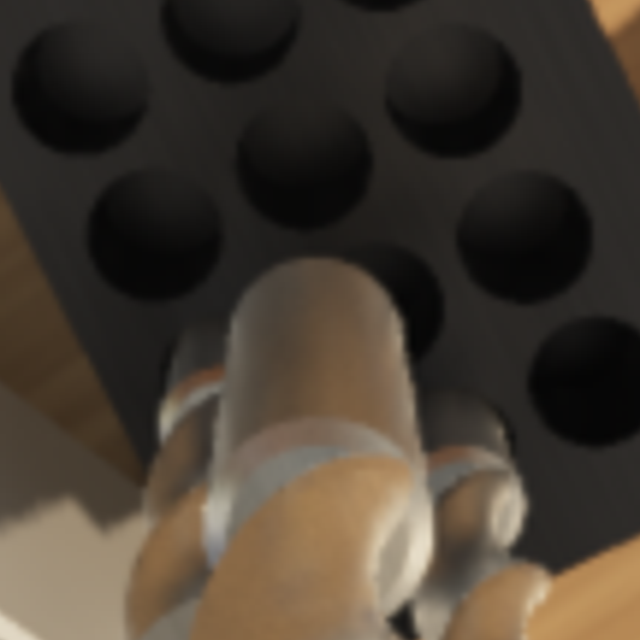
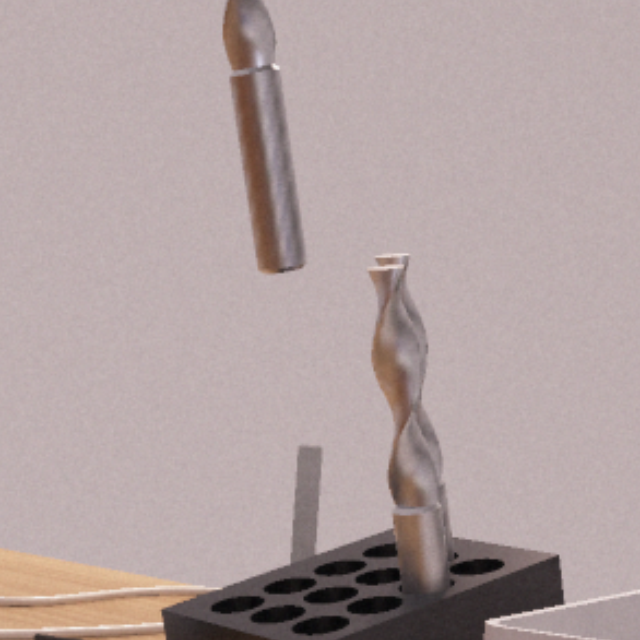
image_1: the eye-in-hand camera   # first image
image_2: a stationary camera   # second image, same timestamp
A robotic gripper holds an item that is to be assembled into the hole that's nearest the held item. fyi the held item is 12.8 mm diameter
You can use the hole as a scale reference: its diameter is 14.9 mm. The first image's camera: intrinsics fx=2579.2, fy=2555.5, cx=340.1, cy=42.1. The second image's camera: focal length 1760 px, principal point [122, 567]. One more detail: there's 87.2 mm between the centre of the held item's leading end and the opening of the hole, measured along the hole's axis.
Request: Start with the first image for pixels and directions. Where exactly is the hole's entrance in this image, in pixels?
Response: [303, 163]
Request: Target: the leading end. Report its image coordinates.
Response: [315, 338]
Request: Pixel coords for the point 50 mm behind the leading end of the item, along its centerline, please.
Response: [318, 532]
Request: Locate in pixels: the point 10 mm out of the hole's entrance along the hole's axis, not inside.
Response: [304, 177]
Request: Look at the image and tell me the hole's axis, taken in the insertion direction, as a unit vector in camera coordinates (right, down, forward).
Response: [-0.02, -0.10, 0.99]
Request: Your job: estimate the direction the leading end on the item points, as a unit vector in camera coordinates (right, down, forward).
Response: [-0.01, -0.10, 0.99]
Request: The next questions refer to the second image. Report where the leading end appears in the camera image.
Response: [283, 270]
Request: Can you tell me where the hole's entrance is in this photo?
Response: [330, 595]
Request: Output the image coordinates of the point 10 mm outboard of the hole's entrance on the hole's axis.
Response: [325, 559]
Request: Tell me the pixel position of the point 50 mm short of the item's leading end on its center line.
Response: [253, 69]
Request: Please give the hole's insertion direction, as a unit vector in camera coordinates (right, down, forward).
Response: [0.17, 0.95, 0.25]
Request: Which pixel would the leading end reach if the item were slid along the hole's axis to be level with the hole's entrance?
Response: [330, 594]
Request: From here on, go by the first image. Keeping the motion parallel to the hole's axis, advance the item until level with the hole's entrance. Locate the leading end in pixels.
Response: [308, 163]
